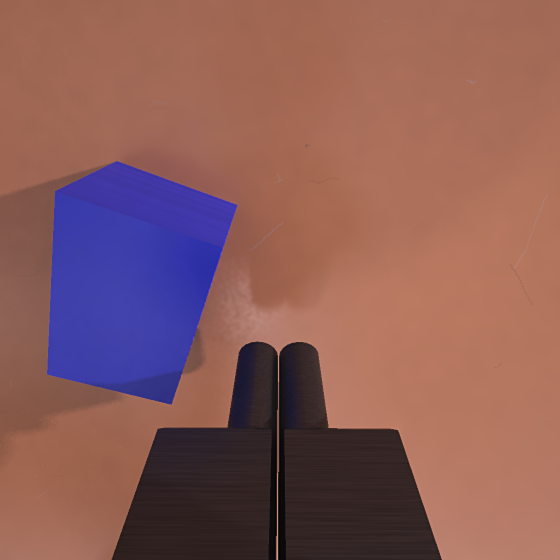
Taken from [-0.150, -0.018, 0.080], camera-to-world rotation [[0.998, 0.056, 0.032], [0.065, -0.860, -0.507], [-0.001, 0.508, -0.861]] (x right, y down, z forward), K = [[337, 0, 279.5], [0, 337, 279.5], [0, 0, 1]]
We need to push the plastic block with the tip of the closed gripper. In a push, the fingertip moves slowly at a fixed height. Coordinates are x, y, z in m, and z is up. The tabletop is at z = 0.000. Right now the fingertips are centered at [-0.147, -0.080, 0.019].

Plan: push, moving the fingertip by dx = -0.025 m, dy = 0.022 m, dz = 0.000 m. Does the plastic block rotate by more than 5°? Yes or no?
Yes
